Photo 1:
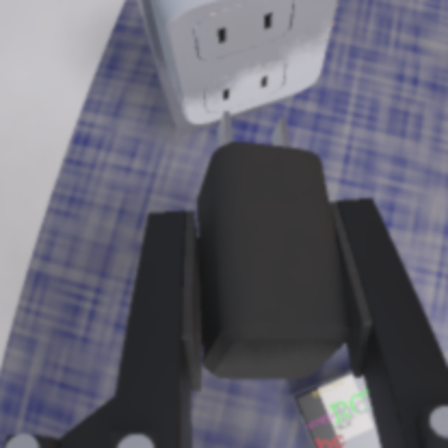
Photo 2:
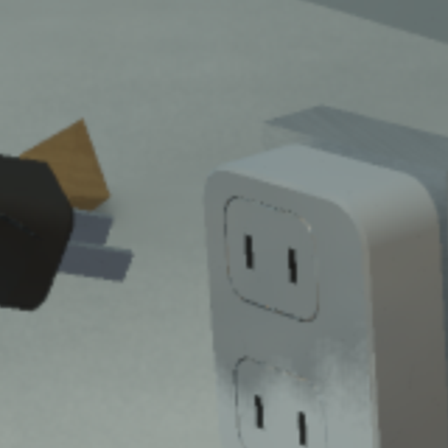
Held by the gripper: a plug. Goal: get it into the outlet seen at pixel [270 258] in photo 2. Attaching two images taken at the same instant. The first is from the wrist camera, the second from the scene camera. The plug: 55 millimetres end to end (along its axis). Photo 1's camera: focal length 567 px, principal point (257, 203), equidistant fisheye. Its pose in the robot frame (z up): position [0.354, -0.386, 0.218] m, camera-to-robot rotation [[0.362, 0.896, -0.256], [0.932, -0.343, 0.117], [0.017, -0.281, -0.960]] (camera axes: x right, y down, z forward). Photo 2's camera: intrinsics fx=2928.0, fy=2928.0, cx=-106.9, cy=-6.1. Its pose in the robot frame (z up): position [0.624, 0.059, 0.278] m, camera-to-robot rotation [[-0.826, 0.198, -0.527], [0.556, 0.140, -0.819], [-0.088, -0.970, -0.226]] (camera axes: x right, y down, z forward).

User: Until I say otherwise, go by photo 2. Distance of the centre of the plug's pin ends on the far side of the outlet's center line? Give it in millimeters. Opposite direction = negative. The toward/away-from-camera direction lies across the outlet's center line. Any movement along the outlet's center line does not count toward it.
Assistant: 5.8

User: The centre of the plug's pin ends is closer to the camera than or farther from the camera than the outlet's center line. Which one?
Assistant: Farther

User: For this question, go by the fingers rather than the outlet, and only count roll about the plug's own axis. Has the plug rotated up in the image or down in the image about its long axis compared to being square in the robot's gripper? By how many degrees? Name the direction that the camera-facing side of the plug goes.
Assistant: 16° down

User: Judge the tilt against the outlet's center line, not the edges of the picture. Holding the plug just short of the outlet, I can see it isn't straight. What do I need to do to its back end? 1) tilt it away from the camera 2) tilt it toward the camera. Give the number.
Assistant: 2

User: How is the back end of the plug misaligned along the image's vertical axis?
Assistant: Tilted up

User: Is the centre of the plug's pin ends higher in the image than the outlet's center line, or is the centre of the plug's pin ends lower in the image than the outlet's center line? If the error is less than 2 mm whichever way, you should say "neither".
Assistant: Higher

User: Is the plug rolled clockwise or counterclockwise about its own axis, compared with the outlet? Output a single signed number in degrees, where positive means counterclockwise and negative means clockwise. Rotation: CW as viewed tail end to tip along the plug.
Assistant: -19

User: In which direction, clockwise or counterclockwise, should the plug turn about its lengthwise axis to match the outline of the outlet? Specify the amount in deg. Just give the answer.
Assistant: 19° counterclockwise

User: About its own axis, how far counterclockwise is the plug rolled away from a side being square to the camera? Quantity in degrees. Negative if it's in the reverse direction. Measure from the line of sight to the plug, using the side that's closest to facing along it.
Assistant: -29
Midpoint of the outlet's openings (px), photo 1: (245, 28)
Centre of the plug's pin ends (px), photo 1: (251, 123)
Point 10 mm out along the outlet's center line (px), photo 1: (259, 58)
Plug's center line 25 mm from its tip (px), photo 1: (261, 216)
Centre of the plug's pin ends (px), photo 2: (119, 248)
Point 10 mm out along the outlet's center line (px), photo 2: (231, 271)
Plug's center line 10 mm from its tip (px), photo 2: (71, 241)
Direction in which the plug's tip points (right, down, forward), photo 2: [0.93, 0.17, 0.33]
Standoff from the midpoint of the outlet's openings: 29.2 mm
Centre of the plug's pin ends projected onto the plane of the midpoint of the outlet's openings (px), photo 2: (236, 212)
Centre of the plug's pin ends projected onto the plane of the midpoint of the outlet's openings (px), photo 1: (208, 22)
